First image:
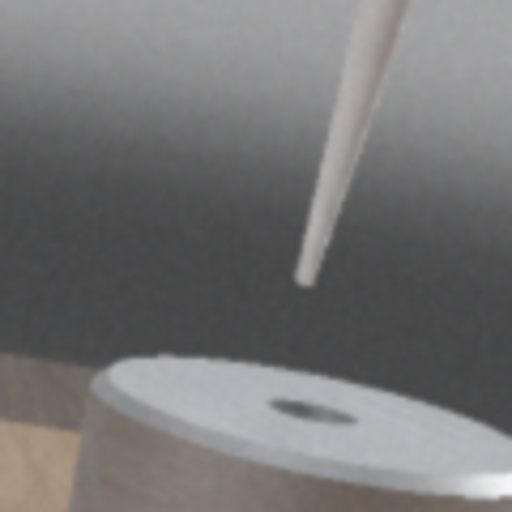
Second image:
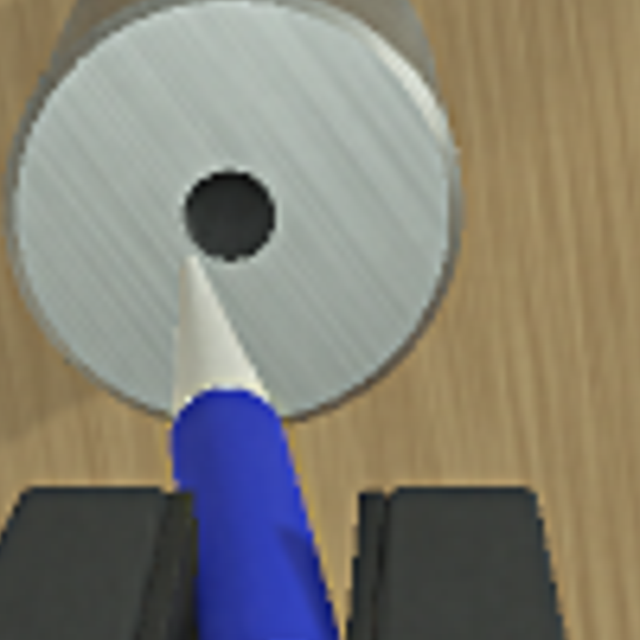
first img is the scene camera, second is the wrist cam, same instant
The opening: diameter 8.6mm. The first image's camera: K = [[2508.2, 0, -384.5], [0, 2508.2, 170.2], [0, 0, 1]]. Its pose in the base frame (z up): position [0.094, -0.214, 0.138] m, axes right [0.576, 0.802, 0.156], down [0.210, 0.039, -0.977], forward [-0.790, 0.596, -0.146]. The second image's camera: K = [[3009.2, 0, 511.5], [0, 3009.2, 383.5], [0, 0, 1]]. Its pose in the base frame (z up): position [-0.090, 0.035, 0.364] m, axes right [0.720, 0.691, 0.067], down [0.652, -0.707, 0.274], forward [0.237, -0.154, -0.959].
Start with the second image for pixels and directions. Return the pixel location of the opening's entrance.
[229, 215]
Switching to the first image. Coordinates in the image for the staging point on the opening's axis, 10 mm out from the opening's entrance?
[332, 311]
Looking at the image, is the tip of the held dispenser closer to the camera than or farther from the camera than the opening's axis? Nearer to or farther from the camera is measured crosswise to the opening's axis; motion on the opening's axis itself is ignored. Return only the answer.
closer
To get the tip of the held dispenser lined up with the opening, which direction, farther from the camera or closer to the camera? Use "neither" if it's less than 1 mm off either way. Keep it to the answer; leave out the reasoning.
farther
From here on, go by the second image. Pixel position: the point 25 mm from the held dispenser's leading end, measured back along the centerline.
[204, 335]
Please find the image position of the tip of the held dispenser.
[189, 264]
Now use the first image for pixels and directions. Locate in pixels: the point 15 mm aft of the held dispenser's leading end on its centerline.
[348, 131]
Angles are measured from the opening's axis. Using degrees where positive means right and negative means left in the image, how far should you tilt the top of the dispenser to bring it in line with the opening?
-5°
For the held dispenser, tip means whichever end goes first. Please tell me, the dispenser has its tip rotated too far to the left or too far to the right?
Too far to the left.
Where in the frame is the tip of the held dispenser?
[303, 283]
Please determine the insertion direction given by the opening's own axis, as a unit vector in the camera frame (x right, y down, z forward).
[-0.16, 0.98, 0.15]
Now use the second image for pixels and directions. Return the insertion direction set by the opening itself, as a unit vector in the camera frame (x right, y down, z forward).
[-0.07, -0.27, 0.96]
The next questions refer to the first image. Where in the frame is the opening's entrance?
[311, 412]
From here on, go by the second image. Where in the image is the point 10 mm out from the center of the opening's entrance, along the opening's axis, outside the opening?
[227, 240]
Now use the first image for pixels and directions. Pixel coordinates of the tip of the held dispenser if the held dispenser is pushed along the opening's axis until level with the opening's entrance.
[278, 409]
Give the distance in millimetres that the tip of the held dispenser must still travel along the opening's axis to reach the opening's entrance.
12.4 mm
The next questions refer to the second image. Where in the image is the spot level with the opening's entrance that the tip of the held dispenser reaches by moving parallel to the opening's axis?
[194, 233]
